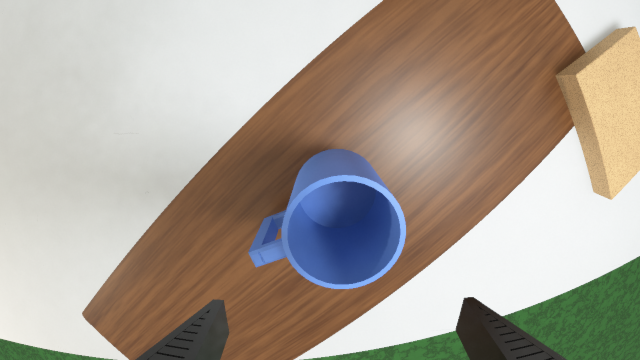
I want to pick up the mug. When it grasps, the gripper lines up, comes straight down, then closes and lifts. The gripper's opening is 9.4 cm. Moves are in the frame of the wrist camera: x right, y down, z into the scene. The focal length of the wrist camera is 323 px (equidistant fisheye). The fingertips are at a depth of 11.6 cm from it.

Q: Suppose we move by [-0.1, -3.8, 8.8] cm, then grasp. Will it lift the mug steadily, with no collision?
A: Yes.
